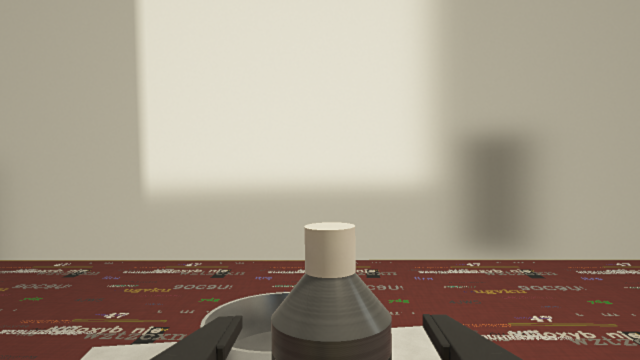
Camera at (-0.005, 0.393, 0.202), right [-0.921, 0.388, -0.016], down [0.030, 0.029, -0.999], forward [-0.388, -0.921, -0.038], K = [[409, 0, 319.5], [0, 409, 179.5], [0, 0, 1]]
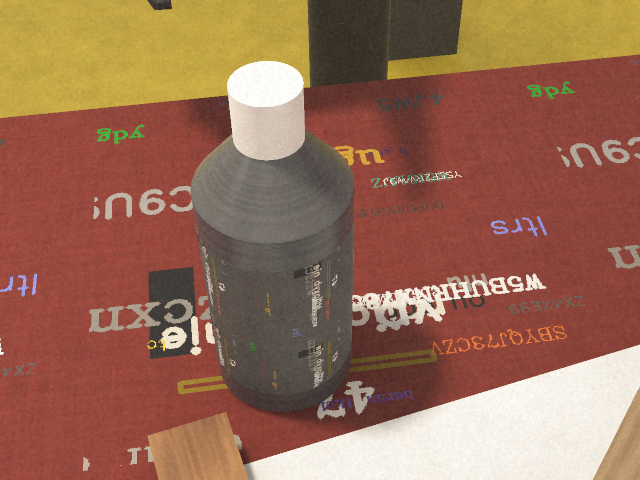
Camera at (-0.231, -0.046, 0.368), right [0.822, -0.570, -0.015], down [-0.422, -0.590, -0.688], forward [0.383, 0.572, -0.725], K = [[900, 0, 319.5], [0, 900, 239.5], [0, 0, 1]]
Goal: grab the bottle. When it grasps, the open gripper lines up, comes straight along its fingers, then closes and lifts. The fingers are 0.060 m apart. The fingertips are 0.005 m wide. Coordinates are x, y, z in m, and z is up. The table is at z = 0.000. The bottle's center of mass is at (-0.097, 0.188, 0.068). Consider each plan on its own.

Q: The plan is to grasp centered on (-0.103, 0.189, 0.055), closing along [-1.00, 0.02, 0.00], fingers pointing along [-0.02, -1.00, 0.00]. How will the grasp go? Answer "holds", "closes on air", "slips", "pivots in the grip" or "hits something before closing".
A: hits something before closing

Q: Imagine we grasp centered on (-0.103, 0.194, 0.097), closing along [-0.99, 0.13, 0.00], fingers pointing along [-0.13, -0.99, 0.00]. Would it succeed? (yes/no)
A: no
